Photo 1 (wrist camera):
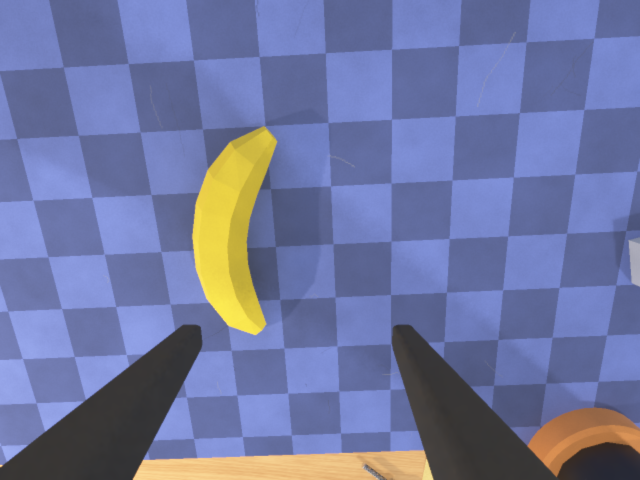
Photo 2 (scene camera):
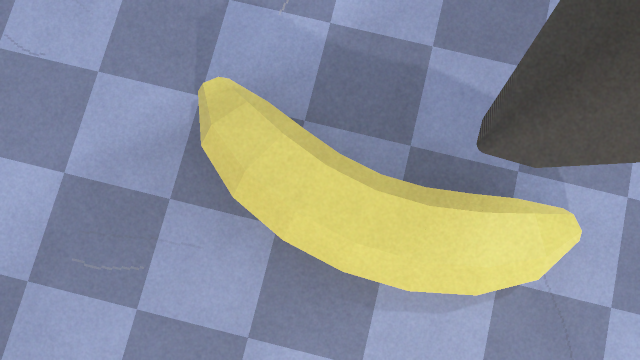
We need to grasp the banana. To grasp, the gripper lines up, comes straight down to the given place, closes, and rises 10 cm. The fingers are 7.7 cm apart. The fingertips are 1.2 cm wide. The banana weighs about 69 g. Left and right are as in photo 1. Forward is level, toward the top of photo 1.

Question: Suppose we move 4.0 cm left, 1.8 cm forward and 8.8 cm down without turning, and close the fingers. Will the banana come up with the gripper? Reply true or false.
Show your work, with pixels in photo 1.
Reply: Open fingertips: (181, 237) and (303, 237)
Their height above the table: 0.8 cm
Way in: clear.
The fingers overlap it by 2.1 cm from their tips.
Width at the pads: 3.3 cm
Once gripped, the pads press on it about 5° from head-on.
Weight: about 69 g
Center of mass: (229, 239), 0.6 cm horizontally from the middle of where it's gripped
The pads can hold that.
Answer: true
